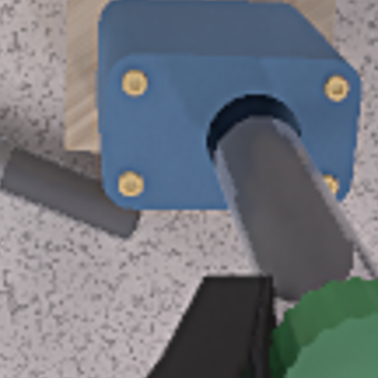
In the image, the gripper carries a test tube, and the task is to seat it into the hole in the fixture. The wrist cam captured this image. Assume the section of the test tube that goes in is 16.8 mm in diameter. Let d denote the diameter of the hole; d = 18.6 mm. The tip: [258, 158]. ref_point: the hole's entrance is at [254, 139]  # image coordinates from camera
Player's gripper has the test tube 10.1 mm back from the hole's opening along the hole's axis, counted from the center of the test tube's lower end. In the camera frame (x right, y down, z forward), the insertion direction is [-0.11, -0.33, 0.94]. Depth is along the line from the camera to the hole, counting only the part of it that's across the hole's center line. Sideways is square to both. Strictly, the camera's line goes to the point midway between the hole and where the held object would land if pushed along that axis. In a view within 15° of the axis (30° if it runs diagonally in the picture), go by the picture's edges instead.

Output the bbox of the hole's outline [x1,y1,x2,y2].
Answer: [206, 94, 300, 184]

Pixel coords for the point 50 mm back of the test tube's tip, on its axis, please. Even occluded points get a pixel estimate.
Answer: [316, 279]

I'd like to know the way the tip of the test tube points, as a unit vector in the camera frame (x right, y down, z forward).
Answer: [-0.11, -0.34, 0.94]

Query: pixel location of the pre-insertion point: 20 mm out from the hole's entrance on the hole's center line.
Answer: [272, 176]

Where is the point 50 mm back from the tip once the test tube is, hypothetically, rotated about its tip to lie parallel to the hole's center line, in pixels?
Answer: [317, 278]

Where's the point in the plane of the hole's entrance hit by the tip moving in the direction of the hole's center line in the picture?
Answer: [250, 140]
